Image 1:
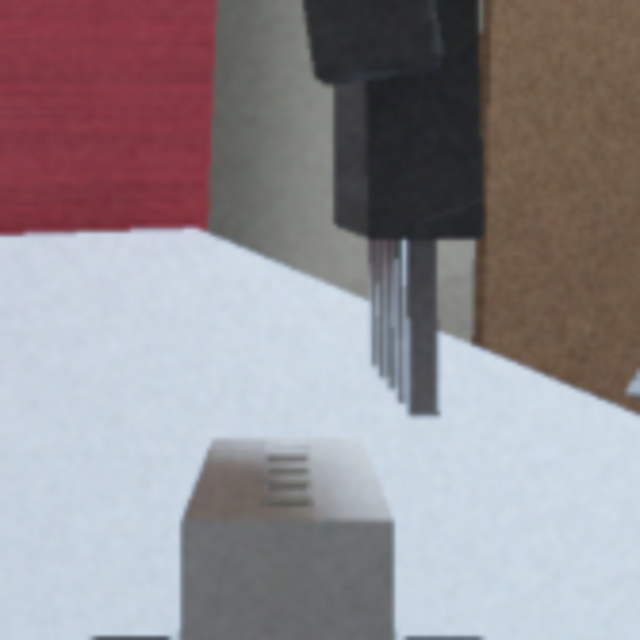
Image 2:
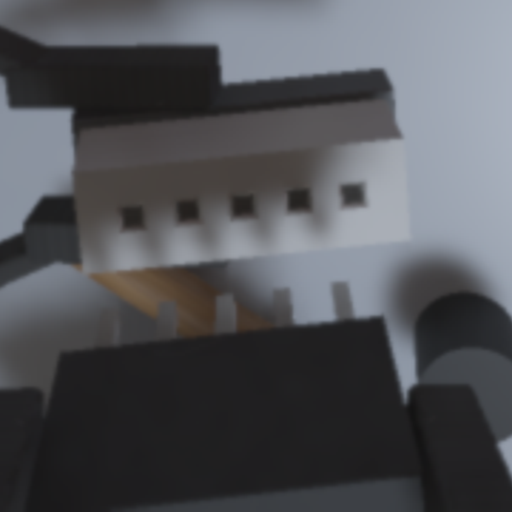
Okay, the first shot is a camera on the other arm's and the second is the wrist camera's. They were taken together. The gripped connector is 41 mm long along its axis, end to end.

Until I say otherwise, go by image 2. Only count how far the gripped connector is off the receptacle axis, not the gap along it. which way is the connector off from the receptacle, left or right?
left
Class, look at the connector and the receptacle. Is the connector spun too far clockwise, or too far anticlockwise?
anticlockwise
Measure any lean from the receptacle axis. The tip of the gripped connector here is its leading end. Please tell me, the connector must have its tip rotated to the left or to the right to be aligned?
To the left.
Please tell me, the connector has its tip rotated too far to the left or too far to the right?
Too far to the right.
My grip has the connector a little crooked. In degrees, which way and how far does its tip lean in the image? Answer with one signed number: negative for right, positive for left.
-2°
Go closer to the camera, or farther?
Closer.
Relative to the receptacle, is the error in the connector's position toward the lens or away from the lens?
Away from the lens
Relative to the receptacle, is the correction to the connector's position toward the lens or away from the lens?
Toward the lens
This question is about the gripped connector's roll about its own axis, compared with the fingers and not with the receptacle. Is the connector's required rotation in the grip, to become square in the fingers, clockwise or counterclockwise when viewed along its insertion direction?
Clockwise
